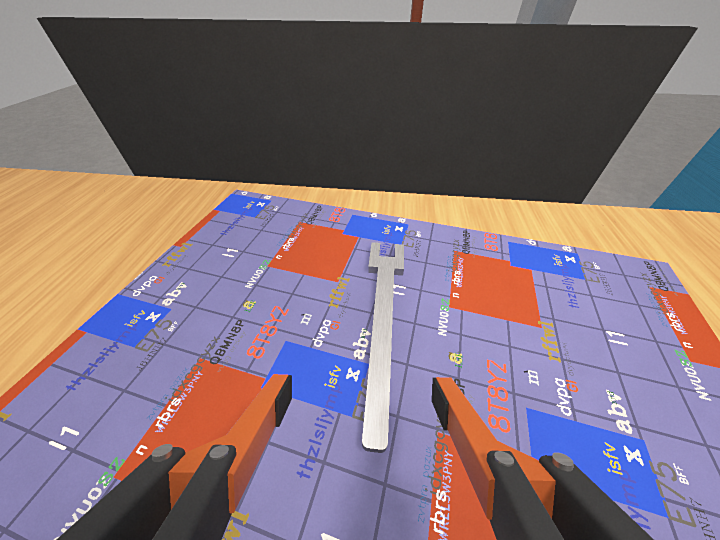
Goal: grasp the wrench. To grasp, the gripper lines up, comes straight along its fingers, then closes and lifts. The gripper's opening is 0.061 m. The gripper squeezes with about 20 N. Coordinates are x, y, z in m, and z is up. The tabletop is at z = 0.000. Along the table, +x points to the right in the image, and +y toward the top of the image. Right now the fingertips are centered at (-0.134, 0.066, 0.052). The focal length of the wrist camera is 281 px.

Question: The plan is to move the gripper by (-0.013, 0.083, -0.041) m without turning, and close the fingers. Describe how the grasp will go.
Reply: A finger hits the wrench on the way in.

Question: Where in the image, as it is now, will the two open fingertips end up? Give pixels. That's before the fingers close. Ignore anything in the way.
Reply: (303, 295) and (384, 296)

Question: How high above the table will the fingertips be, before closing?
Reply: 0.011 m
